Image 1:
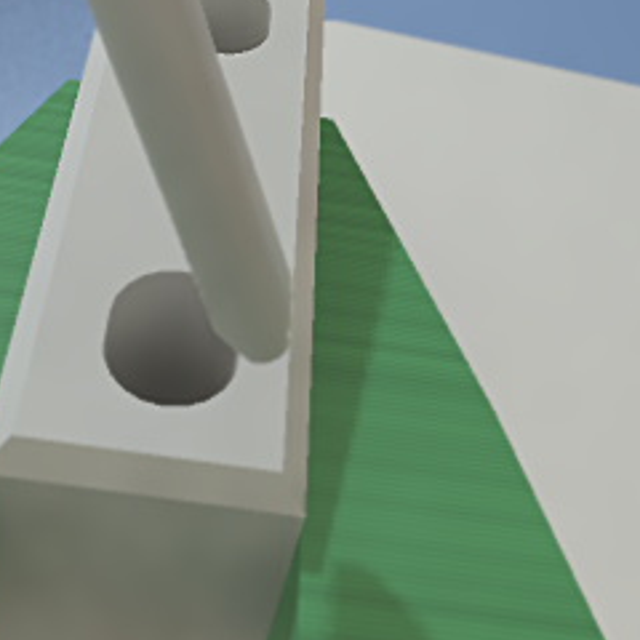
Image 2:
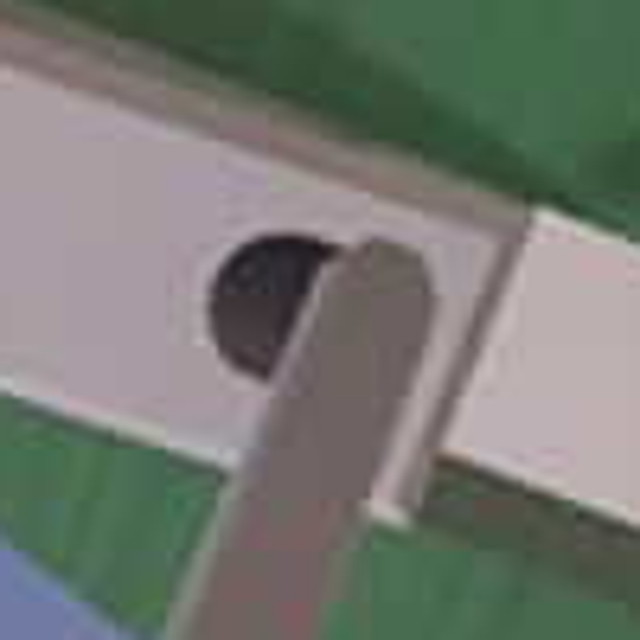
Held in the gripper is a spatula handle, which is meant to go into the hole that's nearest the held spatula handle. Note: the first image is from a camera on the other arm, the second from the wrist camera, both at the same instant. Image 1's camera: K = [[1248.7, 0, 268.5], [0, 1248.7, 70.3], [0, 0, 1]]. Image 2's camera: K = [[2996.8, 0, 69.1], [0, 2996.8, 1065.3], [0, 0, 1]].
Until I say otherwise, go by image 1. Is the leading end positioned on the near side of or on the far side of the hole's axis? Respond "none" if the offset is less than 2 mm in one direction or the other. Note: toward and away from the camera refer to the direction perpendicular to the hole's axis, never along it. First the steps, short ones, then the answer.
Image 1: leading end at (266, 339), hole at (173, 335)
Image 2: leading end at (392, 263), hole at (302, 316)
Let g be the gap along the axis, d the offset away from image 1's camera, and s the offset to the right in image 1
s ≈ 7.1 mm
In image 1 it looks 0.7 mm out along the axis: 0.62 g + 0.78 d - 0.04 s = 0.7
In image 2 it looks 6.2 mm across the axis (right is positive): -0.89 d + 0.46 s = 6.2
Solving: g = 5.7 mm, d = -3.3 mm
=> Near side
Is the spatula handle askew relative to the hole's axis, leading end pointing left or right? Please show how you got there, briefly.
Leading end at (266, 339)
20 mm back along its center line: (188, 123)
If it were straight, that would be at (312, 147)
The difference has a component of 126.3 px left
At about 15.11 px/mm, that's 126.3 / 15.11 = 8.4 mm
Its back end leans asin(8.4 / 20) = 25° that way, so its leading end points right
=> Right
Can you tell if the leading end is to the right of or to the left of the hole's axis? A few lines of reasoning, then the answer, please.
Leading end at (266, 339), hole at (173, 335)
Gap along the axis ≈ 5.8 mm
Pushed straight in, it lands at (255, 385)
Its miss has a component of 90.1 px right
Scale that way ≈ 12.64 px/mm
Offset = 90.1 / 12.64 = 7.1 mm
=> Right
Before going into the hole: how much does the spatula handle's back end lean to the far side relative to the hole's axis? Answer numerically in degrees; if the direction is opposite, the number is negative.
7
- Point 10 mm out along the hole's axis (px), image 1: (187, 252)
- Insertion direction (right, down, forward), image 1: [-0.15, 0.76, 0.63]
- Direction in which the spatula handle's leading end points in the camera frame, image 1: [0.26, 0.83, 0.49]
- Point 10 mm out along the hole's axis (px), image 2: (304, 359)
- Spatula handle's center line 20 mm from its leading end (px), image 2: (316, 450)
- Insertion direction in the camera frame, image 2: [0.05, -0.51, 0.86]
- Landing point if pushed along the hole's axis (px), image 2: (388, 240)
